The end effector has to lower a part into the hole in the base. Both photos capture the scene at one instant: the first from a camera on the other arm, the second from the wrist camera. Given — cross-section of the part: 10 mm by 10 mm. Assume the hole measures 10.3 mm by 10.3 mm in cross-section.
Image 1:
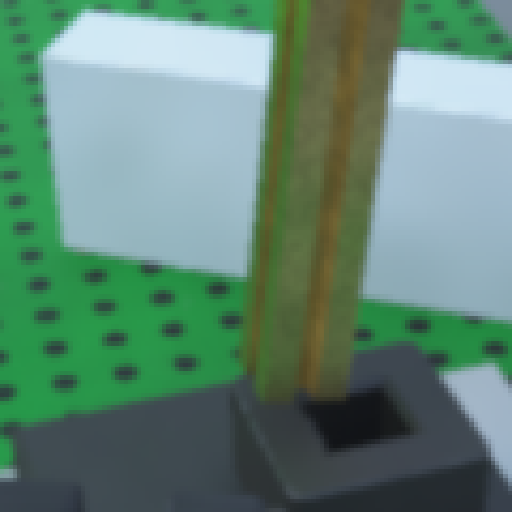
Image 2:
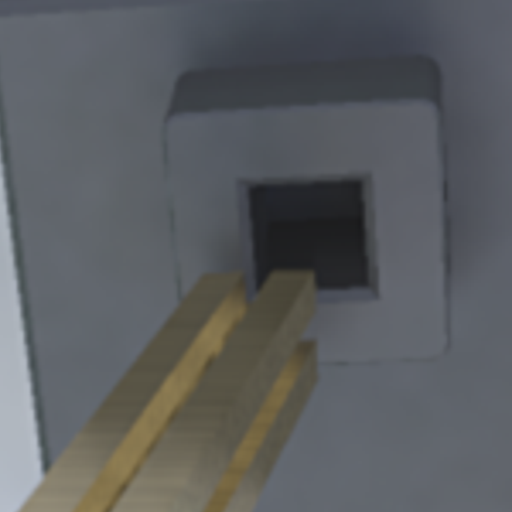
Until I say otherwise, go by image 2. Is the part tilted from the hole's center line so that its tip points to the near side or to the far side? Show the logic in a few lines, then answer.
If it were straight, the part would be seen about 23° from end-on
It's seen about 16° from end-on
Its back end leans 23 - 16 = 7° to the near side, so its tip points to the far side
Final answer: Far side
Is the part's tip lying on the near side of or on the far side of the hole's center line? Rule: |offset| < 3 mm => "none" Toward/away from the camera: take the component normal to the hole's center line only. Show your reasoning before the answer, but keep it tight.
Image 2: tip at (261, 326), hole at (308, 240)
Image 1: tip at (291, 379), hole at (357, 413)
Let g be the gap along the axis, d the offset away from image 2's camera, and s the offset to the right in image 2
s ≈ -3.1 mm
In image 2 it looks 8.1 mm out along the axis: 0.35 g + 0.94 d + 0.02 s = 8.1
In image 1 it looks 3.8 mm out along the axis: 0.79 g - 0.1 d - 0.6 s = 3.8
Solving: g = 3.4 mm, d = 7.4 mm
Final answer: Far side
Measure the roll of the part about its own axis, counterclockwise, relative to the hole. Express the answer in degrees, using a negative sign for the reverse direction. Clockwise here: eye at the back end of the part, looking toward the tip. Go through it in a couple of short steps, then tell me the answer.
Across its tip, its midline runs from (206, 327) to (316, 325)
Matched to the hole, that would run from (206, 328) to (316, 325)
So it's rolled about 1° clockwise
Final answer: -1
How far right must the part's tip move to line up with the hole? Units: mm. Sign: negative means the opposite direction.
3.1
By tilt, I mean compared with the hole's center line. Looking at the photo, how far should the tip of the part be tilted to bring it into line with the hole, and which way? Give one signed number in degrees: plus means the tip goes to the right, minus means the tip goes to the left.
-6°
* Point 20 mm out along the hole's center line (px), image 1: (360, 267)
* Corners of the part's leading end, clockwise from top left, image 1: (238, 361), (317, 356), (345, 398), (263, 404)
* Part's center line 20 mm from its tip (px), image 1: (311, 221)
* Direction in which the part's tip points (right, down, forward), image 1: [-0.10, 0.82, 0.56]
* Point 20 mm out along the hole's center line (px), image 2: (297, 326)
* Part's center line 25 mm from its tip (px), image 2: (215, 398)
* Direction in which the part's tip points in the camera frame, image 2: [0.17, -0.36, 0.92]
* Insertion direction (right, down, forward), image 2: [0.08, -0.50, 0.86]
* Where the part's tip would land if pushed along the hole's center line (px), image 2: (263, 312)
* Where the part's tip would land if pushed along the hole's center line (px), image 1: (291, 402)
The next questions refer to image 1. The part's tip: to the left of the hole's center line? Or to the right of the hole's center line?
Left
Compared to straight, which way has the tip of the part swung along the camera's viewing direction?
Toward the camera
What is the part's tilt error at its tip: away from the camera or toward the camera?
The tip is off by 7° toward the camera.
